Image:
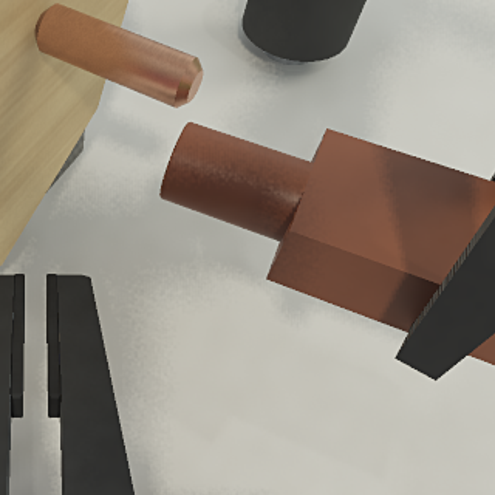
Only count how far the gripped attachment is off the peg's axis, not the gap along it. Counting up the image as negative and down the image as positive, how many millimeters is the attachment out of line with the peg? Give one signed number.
+13.5 mm
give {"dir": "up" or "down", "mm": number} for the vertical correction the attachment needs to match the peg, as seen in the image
{"dir": "up", "mm": 13.5}
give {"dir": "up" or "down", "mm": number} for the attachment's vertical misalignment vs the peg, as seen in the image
{"dir": "down", "mm": 13.5}
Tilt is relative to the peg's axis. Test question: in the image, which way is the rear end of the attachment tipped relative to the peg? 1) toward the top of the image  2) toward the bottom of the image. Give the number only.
1
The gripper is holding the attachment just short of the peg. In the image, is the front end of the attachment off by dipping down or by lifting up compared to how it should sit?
down
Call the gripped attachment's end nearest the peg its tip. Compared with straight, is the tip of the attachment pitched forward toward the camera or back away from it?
The tip is pitched forward toward the camera.
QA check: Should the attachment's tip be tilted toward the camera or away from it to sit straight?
The tip should be tilted 6° away from the camera.
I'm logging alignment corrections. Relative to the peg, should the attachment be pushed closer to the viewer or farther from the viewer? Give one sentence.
It should be pushed farther from the viewer.
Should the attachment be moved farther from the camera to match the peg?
Yes
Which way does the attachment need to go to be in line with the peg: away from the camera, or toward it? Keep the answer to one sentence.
It needs to go away from the camera.
